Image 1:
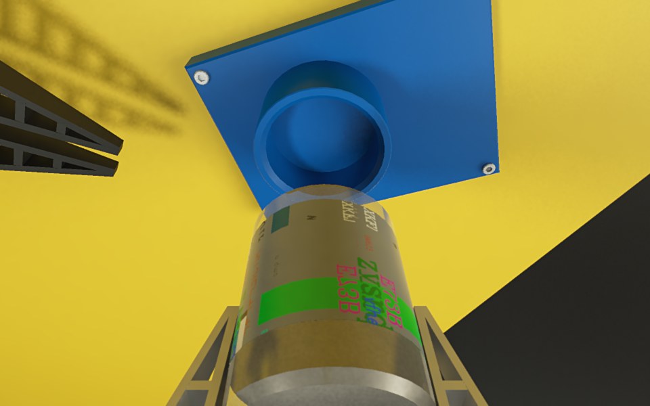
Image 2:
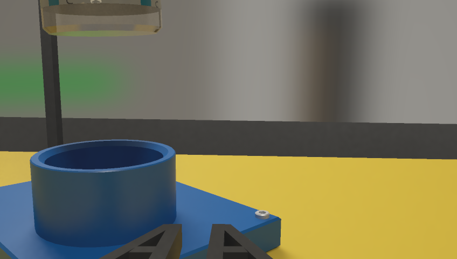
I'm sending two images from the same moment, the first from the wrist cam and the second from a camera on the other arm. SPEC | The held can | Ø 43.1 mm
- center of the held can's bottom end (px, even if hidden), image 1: [323, 237]
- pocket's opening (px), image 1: [322, 154]
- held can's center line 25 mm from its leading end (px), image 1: [325, 303]
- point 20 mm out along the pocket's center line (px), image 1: [321, 184]
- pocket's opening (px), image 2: [105, 153]
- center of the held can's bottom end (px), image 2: [104, 33]
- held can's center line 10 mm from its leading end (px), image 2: [102, 6]
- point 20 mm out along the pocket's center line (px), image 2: [103, 102]
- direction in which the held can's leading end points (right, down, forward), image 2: [0.02, 0.99, 0.16]
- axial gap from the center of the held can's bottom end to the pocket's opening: 45.7 mm
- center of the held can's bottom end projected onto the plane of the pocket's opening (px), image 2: [109, 152]
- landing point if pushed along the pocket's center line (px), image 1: [324, 157]

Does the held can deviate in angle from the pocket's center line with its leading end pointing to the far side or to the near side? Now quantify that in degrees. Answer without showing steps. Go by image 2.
1 degree to the near side

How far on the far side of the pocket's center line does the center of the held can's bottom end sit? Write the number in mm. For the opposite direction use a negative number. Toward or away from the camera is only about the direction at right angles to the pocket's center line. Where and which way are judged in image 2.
1.2

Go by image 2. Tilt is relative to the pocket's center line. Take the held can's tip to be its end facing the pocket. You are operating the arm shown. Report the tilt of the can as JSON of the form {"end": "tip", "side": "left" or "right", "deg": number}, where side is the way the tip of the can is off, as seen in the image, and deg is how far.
{"end": "tip", "side": "right", "deg": 2}

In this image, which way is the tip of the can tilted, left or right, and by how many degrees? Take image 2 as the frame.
Right, 2 degrees

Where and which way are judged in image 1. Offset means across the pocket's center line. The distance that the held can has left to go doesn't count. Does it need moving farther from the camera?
No.

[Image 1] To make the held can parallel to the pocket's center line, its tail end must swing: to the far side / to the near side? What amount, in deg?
1 degree to the far side
